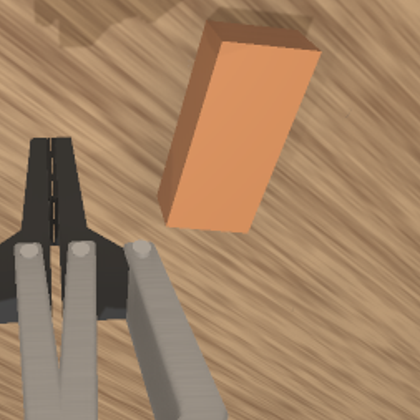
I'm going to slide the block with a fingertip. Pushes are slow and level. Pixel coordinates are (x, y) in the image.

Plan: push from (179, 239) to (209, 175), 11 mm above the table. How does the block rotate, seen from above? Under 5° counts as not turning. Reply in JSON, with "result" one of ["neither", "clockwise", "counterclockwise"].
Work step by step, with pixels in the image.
In the image, it goes mostly up.
The center of mass is at (228, 133).
The push's line passes through the center of mass.
Pushing up, through the center of mass, slides it with almost no turn.
Answer: {"result": "neither"}
